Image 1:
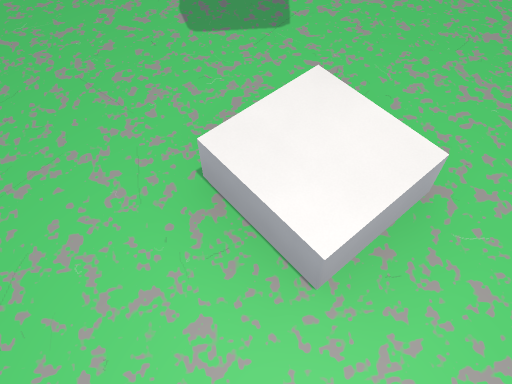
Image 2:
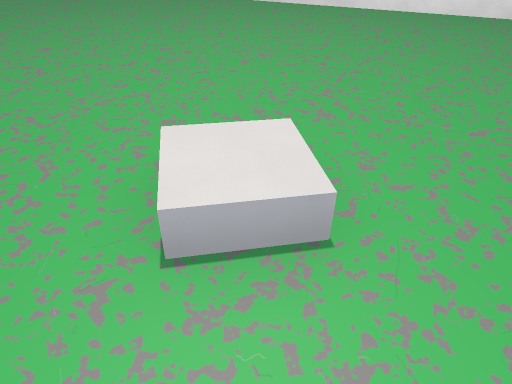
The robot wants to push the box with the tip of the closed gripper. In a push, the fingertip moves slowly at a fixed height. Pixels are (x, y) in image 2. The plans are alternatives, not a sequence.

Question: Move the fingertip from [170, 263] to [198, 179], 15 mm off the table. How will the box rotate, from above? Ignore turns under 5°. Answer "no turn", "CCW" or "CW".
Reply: CW

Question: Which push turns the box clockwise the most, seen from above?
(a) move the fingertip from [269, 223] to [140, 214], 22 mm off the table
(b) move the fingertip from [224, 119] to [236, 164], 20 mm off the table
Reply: (a)

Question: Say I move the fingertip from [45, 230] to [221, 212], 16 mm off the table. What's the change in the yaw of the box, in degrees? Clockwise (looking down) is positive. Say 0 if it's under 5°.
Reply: -27
